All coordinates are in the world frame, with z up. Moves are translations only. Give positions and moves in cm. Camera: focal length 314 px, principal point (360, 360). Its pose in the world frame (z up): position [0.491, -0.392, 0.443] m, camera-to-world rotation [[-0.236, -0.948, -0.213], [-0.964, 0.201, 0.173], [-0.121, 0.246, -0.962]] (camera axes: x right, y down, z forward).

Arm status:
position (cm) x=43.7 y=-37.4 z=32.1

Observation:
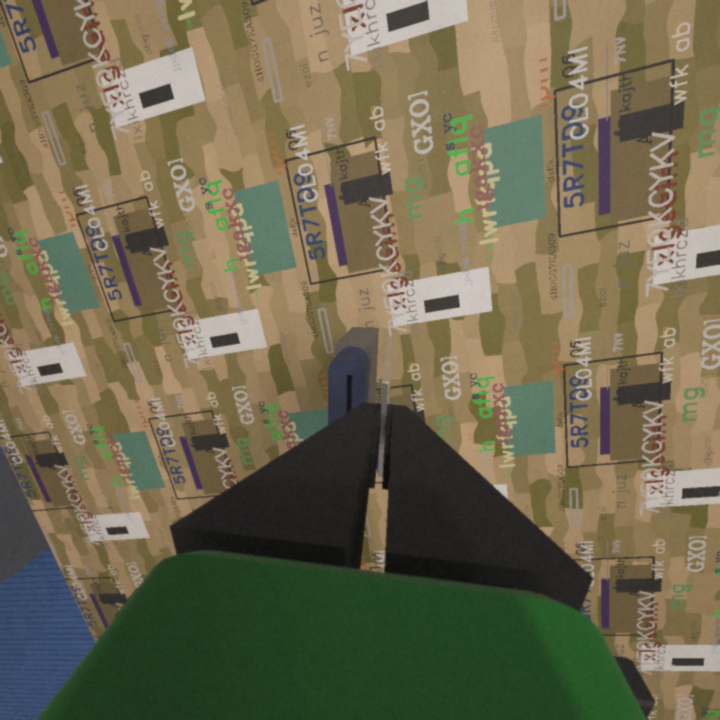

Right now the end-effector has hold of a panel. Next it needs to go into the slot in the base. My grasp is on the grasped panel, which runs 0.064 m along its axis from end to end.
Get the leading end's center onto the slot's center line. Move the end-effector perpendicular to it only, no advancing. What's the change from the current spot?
x=-2.1 y=3.1 z=0.0
